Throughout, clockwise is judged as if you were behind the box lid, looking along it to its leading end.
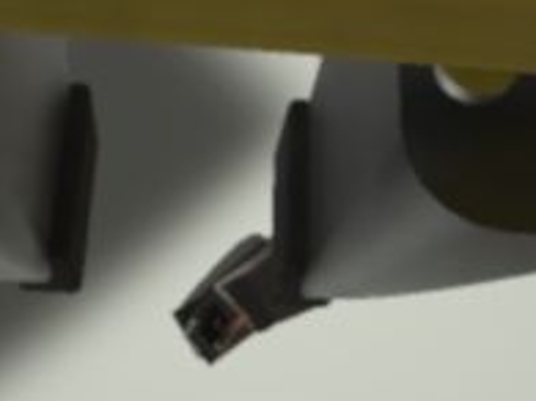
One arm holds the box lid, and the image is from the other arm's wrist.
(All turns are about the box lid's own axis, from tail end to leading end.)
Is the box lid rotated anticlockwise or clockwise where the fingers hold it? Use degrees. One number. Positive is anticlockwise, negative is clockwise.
-21

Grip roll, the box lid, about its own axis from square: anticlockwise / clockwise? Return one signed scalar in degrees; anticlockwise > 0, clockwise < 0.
-21
